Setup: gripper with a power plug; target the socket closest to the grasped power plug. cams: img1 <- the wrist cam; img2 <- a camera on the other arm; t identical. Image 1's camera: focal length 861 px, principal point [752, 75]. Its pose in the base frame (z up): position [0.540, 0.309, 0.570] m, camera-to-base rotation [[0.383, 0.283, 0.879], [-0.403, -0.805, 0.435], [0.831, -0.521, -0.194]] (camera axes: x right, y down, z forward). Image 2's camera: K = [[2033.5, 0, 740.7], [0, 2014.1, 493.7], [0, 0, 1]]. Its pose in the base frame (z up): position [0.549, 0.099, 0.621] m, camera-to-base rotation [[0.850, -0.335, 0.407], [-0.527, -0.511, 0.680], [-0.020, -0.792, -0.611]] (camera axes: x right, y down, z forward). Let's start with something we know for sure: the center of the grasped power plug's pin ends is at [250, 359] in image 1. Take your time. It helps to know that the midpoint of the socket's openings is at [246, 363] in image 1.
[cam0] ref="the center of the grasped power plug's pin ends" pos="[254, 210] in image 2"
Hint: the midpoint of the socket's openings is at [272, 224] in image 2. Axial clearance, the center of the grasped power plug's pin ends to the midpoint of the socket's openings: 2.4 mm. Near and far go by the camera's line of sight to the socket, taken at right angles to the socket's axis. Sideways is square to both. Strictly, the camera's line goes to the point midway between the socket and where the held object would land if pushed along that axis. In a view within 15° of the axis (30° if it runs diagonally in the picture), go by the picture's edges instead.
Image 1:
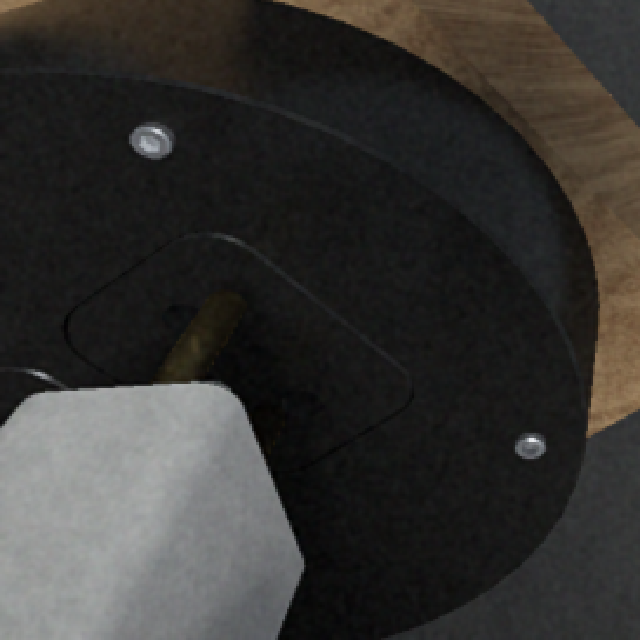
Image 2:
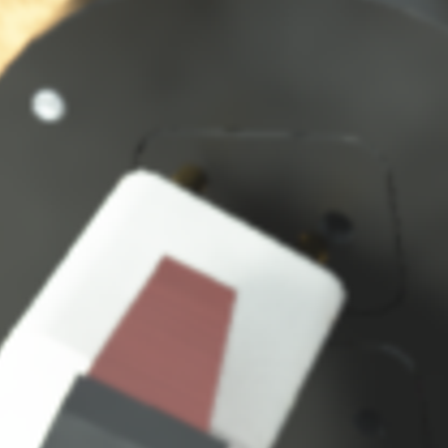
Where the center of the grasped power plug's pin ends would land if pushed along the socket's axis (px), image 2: [259, 201]
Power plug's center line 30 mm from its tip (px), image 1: [113, 598]
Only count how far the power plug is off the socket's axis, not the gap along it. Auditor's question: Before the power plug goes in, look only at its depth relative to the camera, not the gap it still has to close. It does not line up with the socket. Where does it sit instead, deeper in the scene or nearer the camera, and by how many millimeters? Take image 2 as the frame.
Nearer the camera, 2.4 mm
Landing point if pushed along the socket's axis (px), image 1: [259, 344]
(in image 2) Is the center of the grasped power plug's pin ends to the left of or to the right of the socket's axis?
Left
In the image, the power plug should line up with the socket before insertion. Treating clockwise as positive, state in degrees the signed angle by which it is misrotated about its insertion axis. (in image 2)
+33°
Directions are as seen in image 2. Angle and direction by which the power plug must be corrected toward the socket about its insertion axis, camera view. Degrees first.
33° counterclockwise
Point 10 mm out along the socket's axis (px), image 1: [209, 427]
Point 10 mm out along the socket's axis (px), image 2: [251, 260]
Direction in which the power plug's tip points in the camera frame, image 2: [0.11, -0.61, 0.79]
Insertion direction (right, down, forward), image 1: [-0.08, -0.46, 0.88]
